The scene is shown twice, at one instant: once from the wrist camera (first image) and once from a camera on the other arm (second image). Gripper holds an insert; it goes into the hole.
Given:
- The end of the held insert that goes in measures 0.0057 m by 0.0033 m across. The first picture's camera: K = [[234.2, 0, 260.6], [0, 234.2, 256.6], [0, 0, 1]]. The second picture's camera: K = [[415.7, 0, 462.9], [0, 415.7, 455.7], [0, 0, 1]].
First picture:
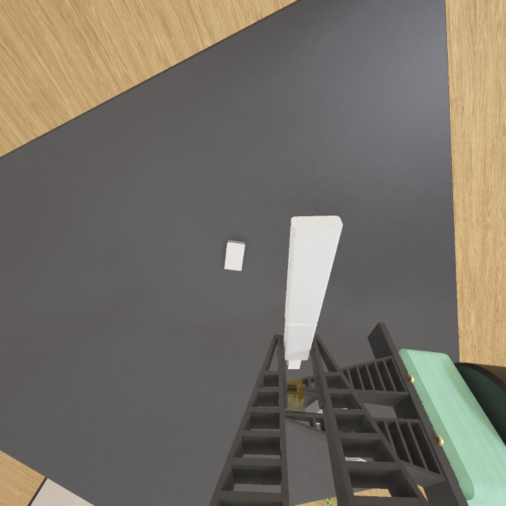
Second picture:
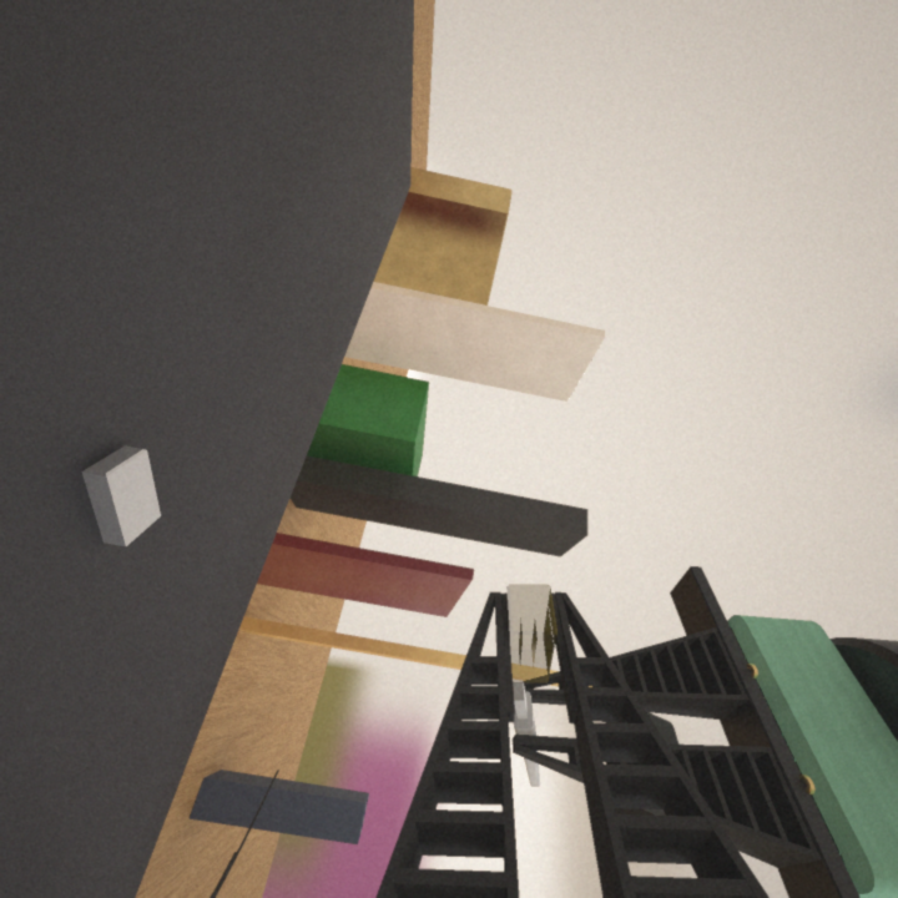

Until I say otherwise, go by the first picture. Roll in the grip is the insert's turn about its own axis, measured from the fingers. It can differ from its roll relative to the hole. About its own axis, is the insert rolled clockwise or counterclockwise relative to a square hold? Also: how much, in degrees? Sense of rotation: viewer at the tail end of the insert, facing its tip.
1° counterclockwise
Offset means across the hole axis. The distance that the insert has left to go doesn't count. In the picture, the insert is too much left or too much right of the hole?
Too much left
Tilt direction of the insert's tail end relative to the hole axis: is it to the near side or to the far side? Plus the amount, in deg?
7° to the near side
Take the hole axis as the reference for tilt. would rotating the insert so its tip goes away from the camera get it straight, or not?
no
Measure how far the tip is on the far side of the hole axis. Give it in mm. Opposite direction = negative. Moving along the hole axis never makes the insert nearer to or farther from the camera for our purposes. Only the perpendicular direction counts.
0.8
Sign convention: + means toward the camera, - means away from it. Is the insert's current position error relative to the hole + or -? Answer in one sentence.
The error is -.
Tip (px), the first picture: (293, 365)
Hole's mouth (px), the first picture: (291, 387)
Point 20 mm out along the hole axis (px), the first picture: (294, 371)
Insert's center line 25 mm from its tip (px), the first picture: (296, 344)
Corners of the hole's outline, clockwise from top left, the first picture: (286, 384), (296, 384), (296, 391), (286, 391)
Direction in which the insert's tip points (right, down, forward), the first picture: [0.04, 0.71, 0.71]
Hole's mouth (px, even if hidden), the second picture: (525, 657)
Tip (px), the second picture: (518, 691)
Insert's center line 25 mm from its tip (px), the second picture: (524, 719)
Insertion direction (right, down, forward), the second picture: [-0.04, -0.78, -0.62]
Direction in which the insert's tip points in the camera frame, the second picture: [-0.16, -0.75, -0.64]
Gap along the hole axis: 23.5 mm
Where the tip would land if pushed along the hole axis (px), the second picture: (522, 655)
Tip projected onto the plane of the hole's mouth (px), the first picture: (290, 386)
